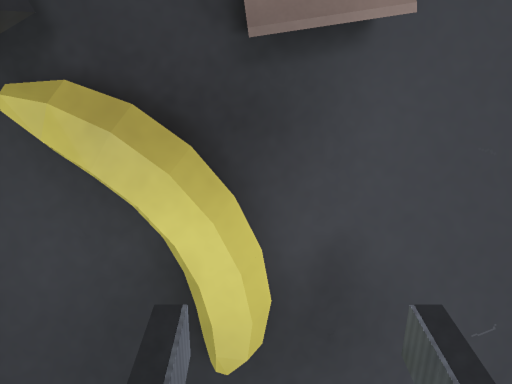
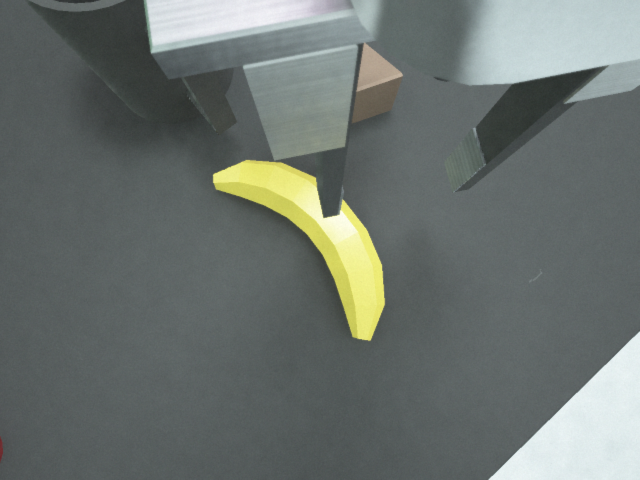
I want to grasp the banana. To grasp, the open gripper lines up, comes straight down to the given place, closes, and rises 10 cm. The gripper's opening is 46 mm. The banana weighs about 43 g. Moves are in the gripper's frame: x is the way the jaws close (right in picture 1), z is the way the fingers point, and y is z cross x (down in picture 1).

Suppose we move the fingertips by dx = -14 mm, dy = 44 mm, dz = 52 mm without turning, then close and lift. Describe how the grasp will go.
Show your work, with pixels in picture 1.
Open fingertips: [175, 334] and [302, 334]
Their height above the table: 6 mm
Way in: clear.
The fingers overlap it by 14 mm from their tips.
Width at the pads: 22 mm
Once gripped, the pads press on it about 10° from head-on.
Weight: about 43 g
Center of mass: [180, 226], 48 mm horizontally from the middle of where it's gripped
The pads can hold that.
Answer: It's held firmly, and lifts cleanly.

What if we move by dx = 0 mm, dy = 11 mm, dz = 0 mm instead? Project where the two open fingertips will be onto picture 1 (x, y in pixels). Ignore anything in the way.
[191, 371] and [398, 371]

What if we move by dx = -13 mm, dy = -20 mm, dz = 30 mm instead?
[150, 192] and [327, 193]

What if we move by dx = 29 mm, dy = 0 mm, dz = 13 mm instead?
[317, 293] and [505, 293]

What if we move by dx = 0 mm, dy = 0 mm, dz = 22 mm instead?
[200, 273] and [376, 273]
